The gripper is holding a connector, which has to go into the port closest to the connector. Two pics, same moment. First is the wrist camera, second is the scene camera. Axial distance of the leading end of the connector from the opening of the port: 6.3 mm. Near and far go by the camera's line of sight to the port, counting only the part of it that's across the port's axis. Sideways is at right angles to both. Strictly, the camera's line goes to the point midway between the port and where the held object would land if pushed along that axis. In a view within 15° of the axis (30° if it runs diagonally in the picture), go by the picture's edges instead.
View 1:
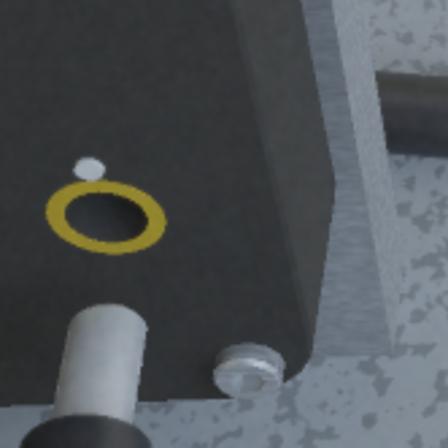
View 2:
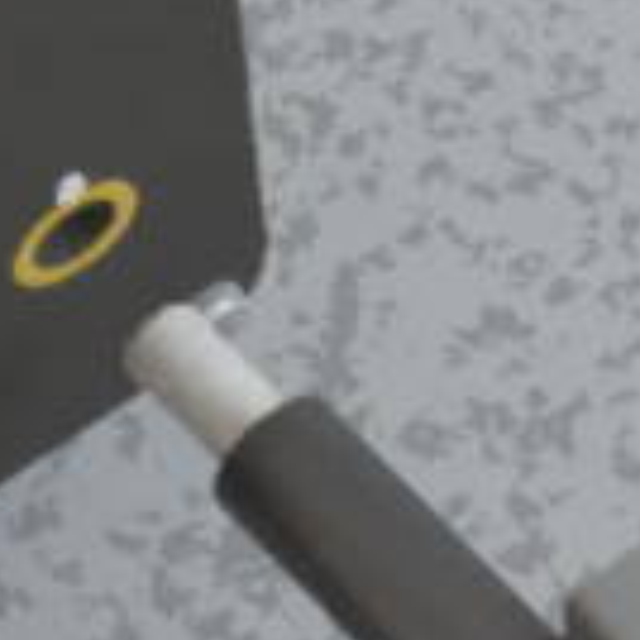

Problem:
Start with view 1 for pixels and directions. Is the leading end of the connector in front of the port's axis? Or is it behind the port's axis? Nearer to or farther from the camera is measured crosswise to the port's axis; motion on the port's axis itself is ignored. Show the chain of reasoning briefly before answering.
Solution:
View 1: tip at (109, 319), port at (106, 217)
View 2: tip at (151, 330), port at (74, 233)
Let g be the gap along the axis, d the offset away from view 1's camera, and s the offset to the right in view 1
s ≈ 2.1 mm
In view 1 it looks 7.1 mm out along the axis: 0.81 g + 0.59 d - 0.01 s = 7.1
In view 2 it looks -0.1 mm across the axis (right is positive): -0.55 d + 0.83 s = -0.1
Solving: g = 6.4 mm, d = 3.4 mm
Answer: Behind

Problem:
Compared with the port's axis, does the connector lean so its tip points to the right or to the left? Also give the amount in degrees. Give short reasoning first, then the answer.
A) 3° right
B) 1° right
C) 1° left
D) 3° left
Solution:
Tip at (109, 319)
10 mm back along its center line: (88, 439)
If it were straight, that would be at (77, 444)
The difference has a component of 9.4 px to the right
At about 14.84 px/mm, that's 9.4 / 14.84 = 0.6 mm
Its rear end leans asin(0.6 / 10) = 3° that way, so its tip points to the left
Answer: D

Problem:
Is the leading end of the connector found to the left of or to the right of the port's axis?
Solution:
Right

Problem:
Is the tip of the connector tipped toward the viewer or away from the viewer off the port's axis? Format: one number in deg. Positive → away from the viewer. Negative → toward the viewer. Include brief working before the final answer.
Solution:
Tip at (109, 319)
10 mm back along its center line: (88, 439)
If it were straight, that would be at (77, 444)
The difference has a component of 5.3 px toward the viewer
At about 7.79 px/mm, that's 5.3 / 7.79 = 0.7 mm
Its rear end leans asin(0.7 / 10) = 4° that way, so its tip points away from the viewer
Answer: 4

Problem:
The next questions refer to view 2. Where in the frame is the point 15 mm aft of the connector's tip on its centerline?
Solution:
(313, 494)

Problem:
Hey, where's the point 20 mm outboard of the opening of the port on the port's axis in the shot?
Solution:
(269, 474)

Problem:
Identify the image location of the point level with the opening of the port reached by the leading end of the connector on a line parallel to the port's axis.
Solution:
(91, 256)

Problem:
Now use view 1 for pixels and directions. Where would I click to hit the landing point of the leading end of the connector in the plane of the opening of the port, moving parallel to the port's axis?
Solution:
(127, 248)
